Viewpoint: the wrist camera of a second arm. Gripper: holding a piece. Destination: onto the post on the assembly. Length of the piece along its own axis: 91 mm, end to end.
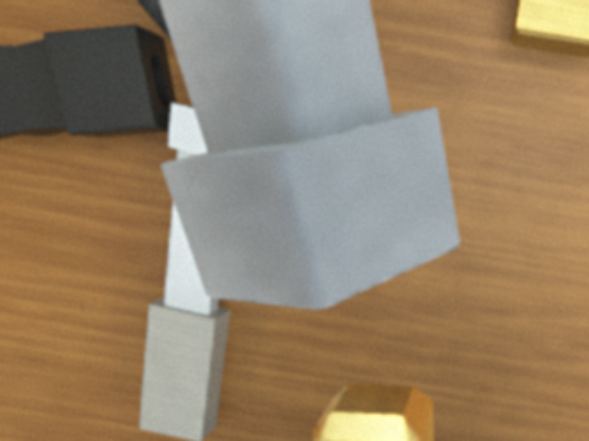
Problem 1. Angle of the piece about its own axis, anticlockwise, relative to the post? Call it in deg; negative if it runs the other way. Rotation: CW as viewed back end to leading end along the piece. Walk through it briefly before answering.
Across its leading end, its midline runs from [255, 304] to [399, 243]
Matched to the post, that would run from [305, 302] to [355, 247]
So it's rolled about 34° clockwise
=> -34
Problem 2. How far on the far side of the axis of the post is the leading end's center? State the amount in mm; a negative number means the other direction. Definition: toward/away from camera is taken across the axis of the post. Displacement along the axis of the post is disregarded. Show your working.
Leading end at [333, 271], post at [374, 398]
Gap along the axis ≈ 9.6 mm
Pushed straight on, it lands at [342, 379]
Its miss has a component of 21.8 px further from the camera
Scale that way ≈ 4.83 px/mm
Offset = 21.8 / 4.83 = 4.5 mm
=> 4.5
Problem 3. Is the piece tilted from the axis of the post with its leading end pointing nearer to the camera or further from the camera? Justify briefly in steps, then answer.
If it were straight, the piece would be seen about 75° from end-on
It's seen about 77° from end-on
Its back end leans 77 - 75 = 2° further from the camera, so its leading end points nearer to the camera
=> Nearer
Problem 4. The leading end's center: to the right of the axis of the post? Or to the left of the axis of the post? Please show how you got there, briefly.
Leading end at [333, 271], post at [374, 398]
Gap along the axis ≈ 9.6 mm
Pushed straight on, it lands at [342, 379]
Its miss has a component of 30.6 px to the left
Scale that way ≈ 11.7 px/mm
Offset = 30.6 / 11.7 = 2.6 mm
=> Left
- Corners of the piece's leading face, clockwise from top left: [201, 297], [342, 242], [466, 245], [320, 312]
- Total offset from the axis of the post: 5.2 mm
